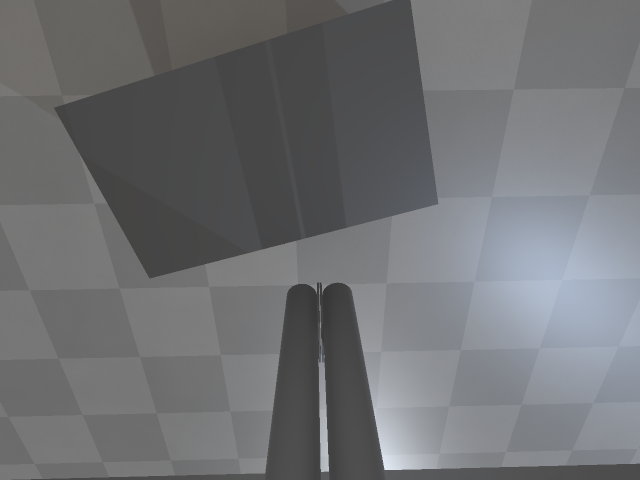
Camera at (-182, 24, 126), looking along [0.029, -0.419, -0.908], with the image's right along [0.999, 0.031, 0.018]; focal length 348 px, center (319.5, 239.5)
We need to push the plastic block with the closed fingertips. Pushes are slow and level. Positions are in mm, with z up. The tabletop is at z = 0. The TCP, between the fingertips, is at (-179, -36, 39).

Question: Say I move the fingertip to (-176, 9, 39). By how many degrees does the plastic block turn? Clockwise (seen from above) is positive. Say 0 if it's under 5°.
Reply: -28

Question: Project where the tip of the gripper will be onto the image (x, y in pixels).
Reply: (339, 149)

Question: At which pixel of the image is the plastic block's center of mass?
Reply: (272, 139)

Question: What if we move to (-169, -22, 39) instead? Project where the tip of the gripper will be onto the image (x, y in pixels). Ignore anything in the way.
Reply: (357, 259)

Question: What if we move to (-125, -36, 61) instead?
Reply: (539, 354)

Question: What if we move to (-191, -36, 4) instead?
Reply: (287, 247)

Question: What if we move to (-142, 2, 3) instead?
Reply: (425, 151)
